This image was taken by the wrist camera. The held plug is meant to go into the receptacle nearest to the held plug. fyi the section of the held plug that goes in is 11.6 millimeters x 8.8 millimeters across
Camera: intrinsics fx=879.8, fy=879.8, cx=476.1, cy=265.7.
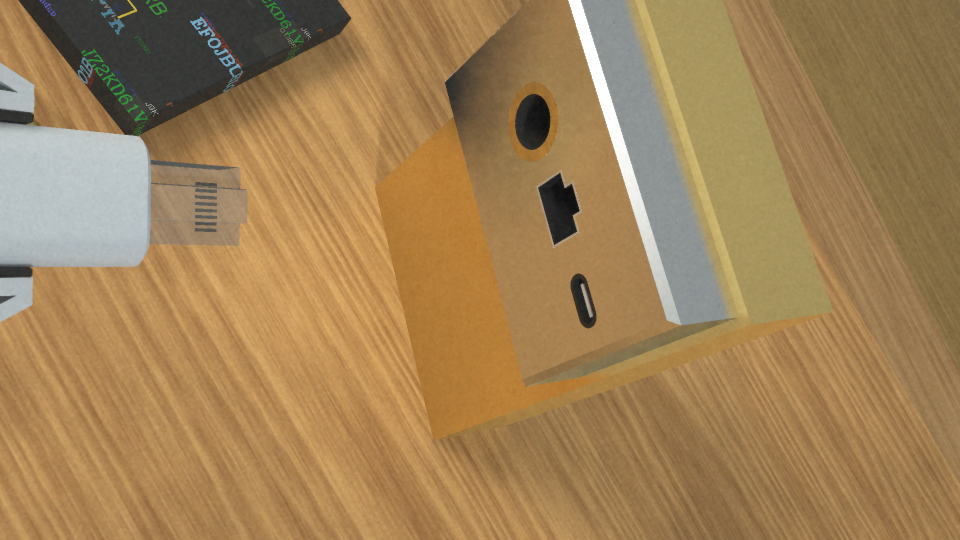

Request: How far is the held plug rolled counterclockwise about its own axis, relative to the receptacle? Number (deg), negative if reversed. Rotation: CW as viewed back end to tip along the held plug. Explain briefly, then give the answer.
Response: Across its tip, its midline runs from (229, 245) to (230, 168)
Matched to the receptacle, that would run from (236, 243) to (223, 172)
So it's rolled about 21° clockwise
Final answer: -21
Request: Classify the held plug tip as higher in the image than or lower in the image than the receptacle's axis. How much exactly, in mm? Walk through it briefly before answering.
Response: Tip at (230, 207), receptacle at (557, 209)
Gap along the axis ≈ 65.3 mm
Pushed straight in, it lands at (555, 201)
Its miss has a component of 7.5 px up in the image
Scale that way ≈ 5.15 px/mm
Offset = 7.5 / 5.15 = 1.5 mm
Final answer: higher, 1.5 mm
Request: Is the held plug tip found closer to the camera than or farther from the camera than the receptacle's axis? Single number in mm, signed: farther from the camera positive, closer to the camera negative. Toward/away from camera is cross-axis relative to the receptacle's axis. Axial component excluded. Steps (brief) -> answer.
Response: Tip at (230, 207), receptacle at (557, 209)
Gap along the axis ≈ 65.3 mm
Pushed straight in, it lands at (555, 201)
Its miss has a component of 1.2 px farther from the camera
Scale that way ≈ 3.41 px/mm
Offset = 1.2 / 3.41 = 0.4 mm
Final answer: +0.4
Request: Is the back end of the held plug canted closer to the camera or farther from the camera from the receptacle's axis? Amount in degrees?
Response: closer, 7°
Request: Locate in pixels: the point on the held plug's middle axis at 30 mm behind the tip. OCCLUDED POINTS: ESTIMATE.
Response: (14, 196)
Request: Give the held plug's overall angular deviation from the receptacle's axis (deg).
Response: 8°
